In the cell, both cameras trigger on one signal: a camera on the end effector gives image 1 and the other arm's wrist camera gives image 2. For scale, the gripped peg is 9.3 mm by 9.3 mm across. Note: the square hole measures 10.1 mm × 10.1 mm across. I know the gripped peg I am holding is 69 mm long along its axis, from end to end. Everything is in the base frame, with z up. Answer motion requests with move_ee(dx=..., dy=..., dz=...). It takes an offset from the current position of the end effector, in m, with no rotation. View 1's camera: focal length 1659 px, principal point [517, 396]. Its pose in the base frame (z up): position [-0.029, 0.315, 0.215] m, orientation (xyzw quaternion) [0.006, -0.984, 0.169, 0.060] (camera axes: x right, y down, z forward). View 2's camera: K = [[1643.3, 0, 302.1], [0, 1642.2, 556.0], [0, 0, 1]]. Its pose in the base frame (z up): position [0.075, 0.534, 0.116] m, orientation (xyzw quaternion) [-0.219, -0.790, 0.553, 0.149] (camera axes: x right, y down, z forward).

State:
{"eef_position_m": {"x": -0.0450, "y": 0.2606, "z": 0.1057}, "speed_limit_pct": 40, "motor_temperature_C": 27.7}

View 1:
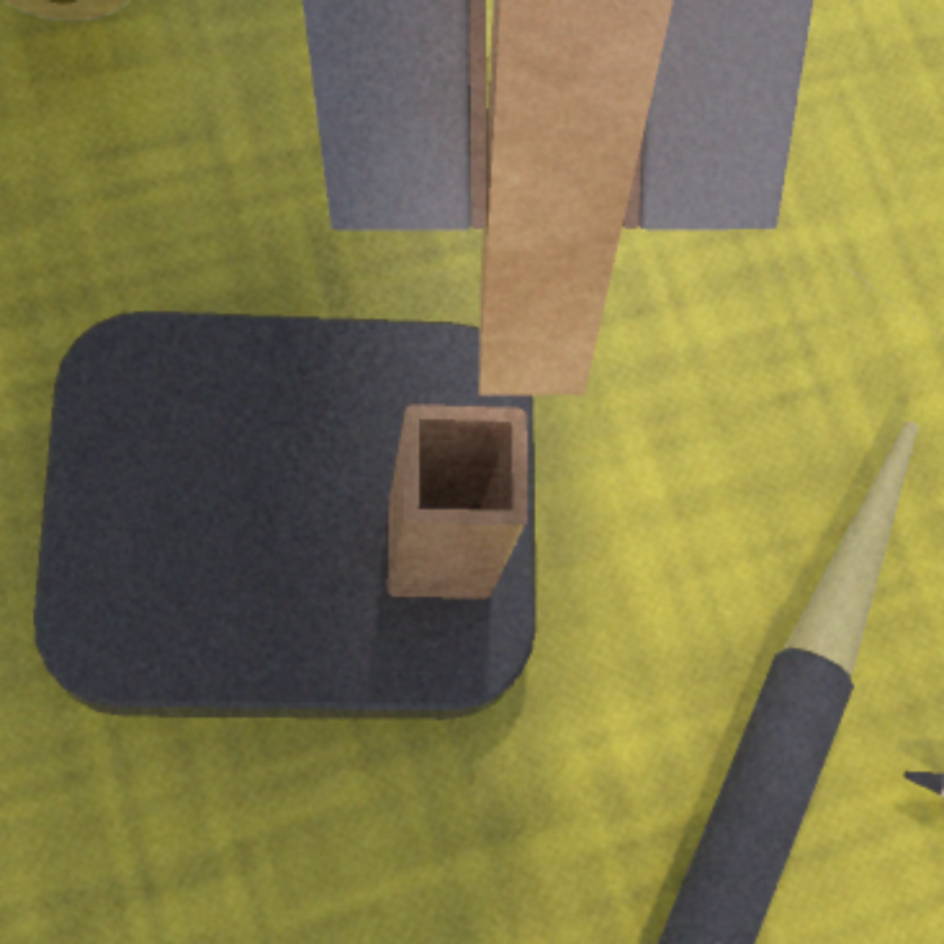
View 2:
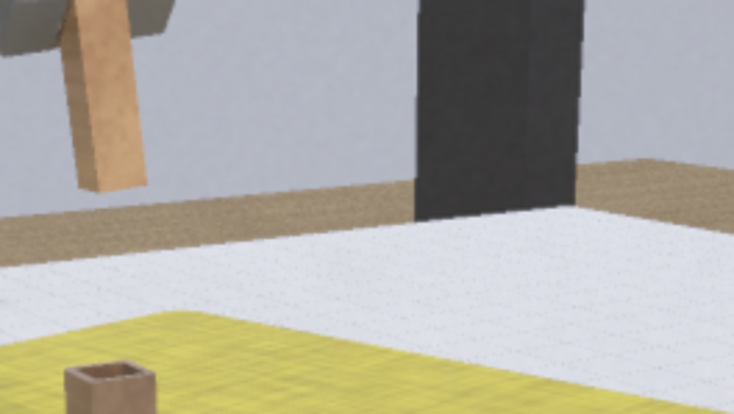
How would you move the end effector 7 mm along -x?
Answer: move_ee(dx=-0.0070, dy=0.0000, dz=0.0000)
